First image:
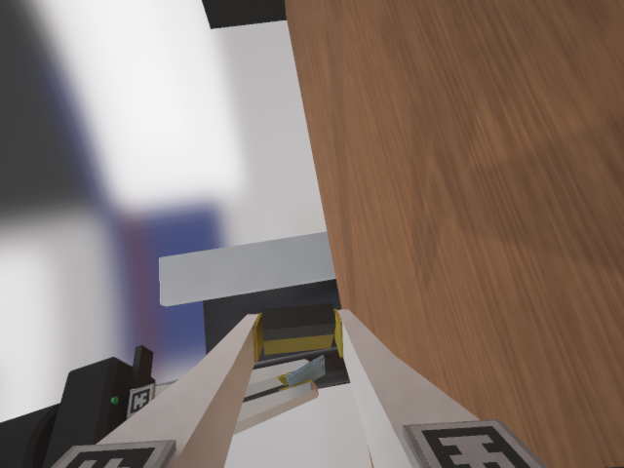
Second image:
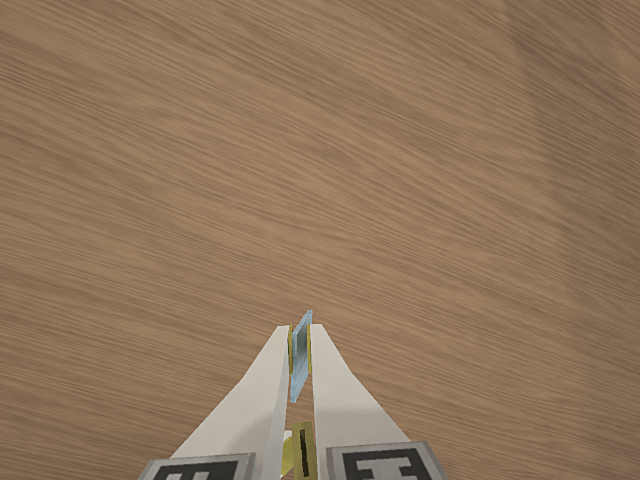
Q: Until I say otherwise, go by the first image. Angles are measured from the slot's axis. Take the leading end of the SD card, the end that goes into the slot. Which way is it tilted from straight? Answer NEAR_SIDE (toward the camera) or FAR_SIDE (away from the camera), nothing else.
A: NEAR_SIDE
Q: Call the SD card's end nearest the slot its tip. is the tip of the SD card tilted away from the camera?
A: no
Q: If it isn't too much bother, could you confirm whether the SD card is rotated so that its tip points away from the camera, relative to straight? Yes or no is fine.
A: No
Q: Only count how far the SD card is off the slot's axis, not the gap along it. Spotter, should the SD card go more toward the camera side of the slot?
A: Yes
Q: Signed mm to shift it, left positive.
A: 6.1 mm
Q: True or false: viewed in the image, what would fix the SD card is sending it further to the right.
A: False
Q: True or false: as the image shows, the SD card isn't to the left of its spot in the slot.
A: True
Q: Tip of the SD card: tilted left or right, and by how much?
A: Left by 6°
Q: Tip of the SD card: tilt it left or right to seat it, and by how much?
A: Right by 6°
